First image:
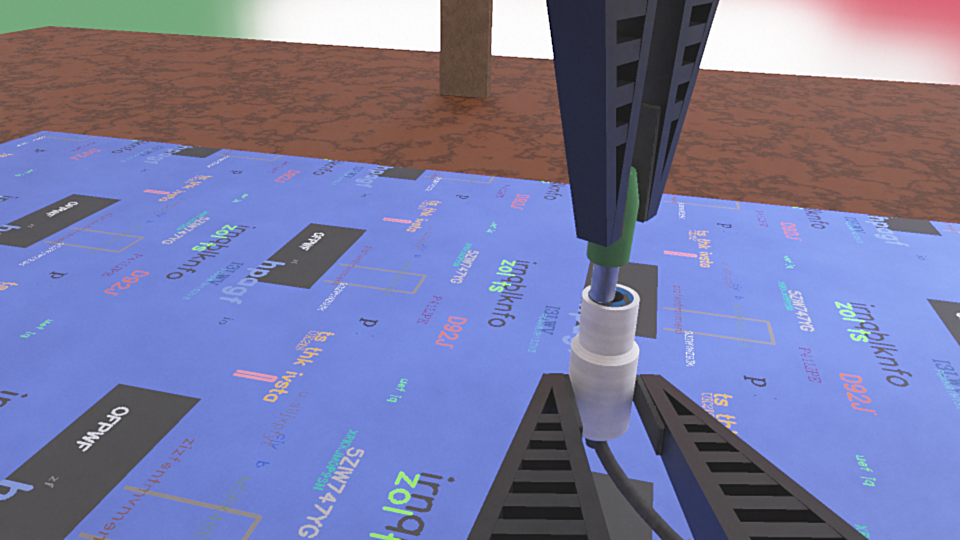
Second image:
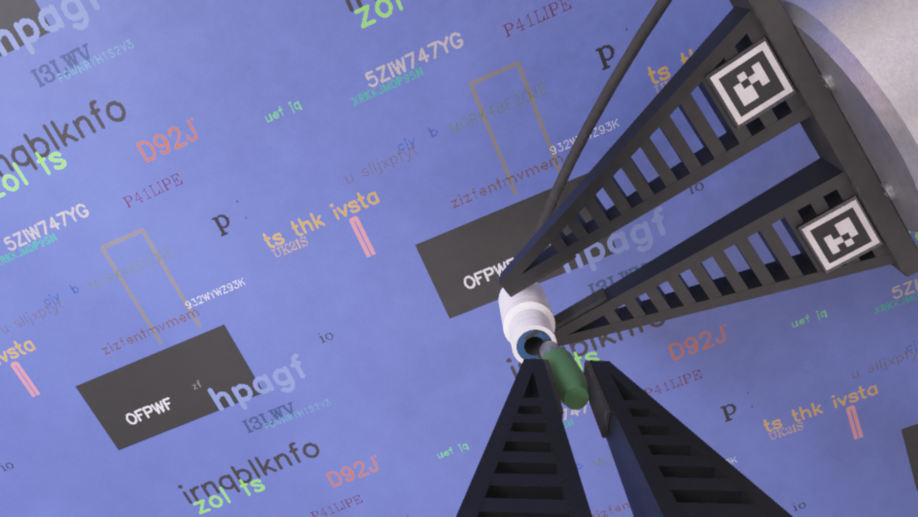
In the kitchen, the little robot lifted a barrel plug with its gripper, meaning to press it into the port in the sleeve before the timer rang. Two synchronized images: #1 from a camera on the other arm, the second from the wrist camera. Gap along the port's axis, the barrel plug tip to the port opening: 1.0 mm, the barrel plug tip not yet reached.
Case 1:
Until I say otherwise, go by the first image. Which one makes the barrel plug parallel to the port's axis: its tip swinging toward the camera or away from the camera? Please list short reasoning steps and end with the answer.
Tip at [601, 298]
10 mm back along its center line: [607, 260]
If it were straight, that would be at [605, 257]
The difference has a component of 1.9 px toward the camera
At about 1.98 px/mm, that's 1.9 / 1.98 = 1.0 mm
Its back end leans asin(1.0 / 10) = 6° that way, so its tip points away from the camera
Answer: Toward
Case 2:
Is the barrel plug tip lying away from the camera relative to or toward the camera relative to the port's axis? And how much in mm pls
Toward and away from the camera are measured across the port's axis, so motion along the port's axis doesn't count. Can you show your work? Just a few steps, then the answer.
The first image: tip at [601, 298], port at [610, 296]
The second image: tip at [548, 348], port at [534, 346]
Let g be the gap along the axis, d the offset away from the first image's camera, and s the offset to the right in the first image
s ≈ -1.9 mm
In the first image it looks -0.7 mm out along the axis: 0.88 g + 0.47 d = -0.7
In the second image it looks 3.7 mm across the axis (right is positive): -0.99 d - 0.16 s = 3.7
Solving: g = 1.0 mm, d = -3.4 mm
Answer: Toward, 3.4 mm
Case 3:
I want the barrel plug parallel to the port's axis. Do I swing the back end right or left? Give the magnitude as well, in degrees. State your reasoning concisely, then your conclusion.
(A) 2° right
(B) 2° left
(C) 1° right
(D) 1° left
Tip at [601, 298]
10 mm back along its center line: [607, 260]
If it were straight, that would be at [605, 257]
The difference has a component of 1.7 px right
At about 4.72 px/mm, that's 1.7 / 4.72 = 0.4 mm
Its back end leans asin(0.4 / 10) = 2° that way, so its tip points left
Answer: B
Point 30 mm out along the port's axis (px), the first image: [625, 169]
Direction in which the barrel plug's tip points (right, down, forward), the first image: [-0.02, 0.84, 0.54]
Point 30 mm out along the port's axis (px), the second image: [548, 401]
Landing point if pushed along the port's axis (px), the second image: [548, 347]
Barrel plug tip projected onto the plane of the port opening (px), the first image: [601, 302]
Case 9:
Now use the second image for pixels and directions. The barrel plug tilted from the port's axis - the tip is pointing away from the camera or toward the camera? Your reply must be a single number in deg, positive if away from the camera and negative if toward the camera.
3
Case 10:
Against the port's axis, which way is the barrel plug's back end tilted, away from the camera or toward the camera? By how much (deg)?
Toward, 3°
